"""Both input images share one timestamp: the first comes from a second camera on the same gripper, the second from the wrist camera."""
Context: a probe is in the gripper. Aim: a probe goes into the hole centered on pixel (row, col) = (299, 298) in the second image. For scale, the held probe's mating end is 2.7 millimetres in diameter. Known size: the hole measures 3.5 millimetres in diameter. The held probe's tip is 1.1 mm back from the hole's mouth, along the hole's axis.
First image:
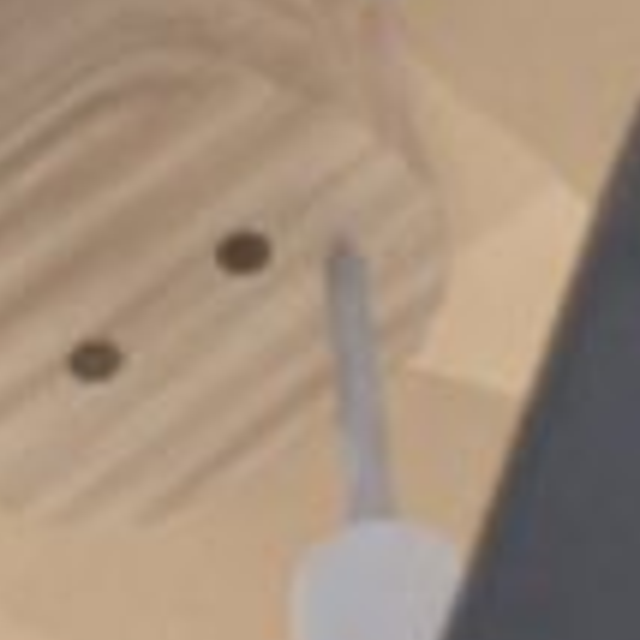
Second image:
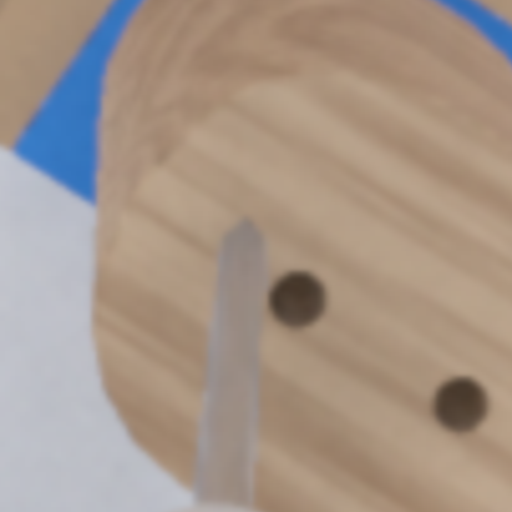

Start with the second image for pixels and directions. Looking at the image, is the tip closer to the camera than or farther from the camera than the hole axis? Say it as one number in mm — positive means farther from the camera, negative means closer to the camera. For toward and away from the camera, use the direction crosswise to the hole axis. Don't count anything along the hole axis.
-5.7
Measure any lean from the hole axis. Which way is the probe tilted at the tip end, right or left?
Right
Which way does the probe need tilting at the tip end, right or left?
Left
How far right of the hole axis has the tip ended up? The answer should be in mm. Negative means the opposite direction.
-2.0
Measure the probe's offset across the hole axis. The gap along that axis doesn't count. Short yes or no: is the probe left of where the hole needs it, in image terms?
Yes
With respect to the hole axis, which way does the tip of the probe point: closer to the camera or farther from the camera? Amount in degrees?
5° closer
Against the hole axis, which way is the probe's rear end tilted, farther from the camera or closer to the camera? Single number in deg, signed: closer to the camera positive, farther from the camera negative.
-5
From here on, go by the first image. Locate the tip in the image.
[341, 236]
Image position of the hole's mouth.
[244, 253]
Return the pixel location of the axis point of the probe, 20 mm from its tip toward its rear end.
[359, 394]
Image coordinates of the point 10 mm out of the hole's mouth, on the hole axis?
[260, 344]
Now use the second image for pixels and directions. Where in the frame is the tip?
[246, 220]
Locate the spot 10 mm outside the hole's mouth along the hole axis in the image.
[311, 359]
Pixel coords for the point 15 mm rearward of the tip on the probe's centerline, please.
[236, 333]
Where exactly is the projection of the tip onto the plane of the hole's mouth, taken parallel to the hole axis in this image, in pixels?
[245, 214]
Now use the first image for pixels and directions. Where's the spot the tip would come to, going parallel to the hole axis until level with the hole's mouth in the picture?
[339, 227]
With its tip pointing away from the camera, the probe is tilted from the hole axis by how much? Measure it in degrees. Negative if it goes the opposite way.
+7
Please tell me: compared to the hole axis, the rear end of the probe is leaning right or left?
Left
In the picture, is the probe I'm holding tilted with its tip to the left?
No
